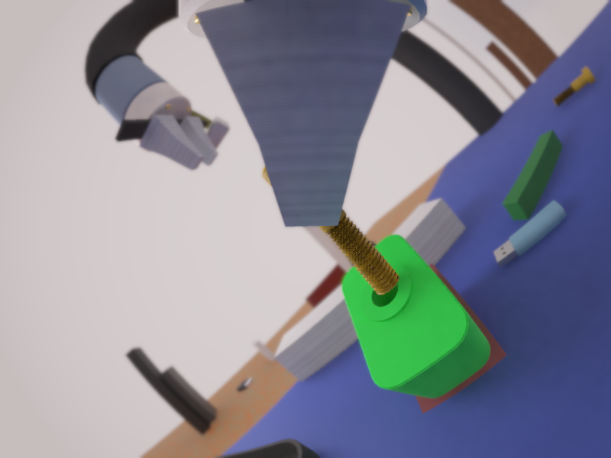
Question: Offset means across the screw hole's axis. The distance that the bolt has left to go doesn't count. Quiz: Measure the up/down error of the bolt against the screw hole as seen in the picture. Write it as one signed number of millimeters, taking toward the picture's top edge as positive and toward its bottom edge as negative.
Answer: +2.8 mm
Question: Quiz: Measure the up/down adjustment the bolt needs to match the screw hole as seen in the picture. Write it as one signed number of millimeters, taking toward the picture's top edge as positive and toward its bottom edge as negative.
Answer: -2.8 mm
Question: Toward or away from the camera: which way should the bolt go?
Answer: Away from the camera
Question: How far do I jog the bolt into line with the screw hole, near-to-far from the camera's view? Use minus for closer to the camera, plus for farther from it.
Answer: +1.3 mm
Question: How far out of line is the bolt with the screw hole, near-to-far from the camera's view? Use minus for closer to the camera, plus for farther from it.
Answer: -1.3 mm
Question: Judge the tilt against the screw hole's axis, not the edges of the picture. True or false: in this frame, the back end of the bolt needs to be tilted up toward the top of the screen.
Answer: False
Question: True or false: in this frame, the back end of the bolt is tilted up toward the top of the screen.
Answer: True
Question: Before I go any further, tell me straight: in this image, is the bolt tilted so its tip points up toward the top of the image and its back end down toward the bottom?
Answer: No
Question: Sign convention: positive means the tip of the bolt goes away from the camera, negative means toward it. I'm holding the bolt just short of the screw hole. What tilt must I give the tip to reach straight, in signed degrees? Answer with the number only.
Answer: 21
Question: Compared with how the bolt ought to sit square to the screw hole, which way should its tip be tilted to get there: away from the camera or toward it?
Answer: Away from the camera
